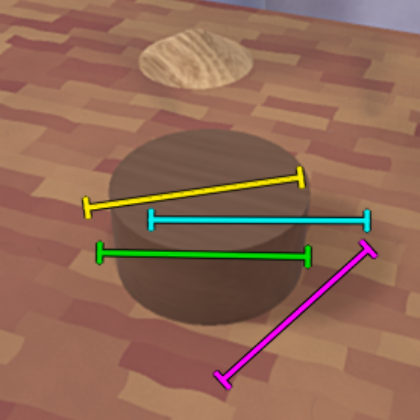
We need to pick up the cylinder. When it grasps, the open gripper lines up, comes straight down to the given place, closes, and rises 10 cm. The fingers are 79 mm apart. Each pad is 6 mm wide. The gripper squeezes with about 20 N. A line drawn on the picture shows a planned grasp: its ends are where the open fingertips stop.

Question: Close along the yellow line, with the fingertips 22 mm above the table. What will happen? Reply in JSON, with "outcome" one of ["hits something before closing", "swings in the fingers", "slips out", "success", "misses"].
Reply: {"outcome": "success"}
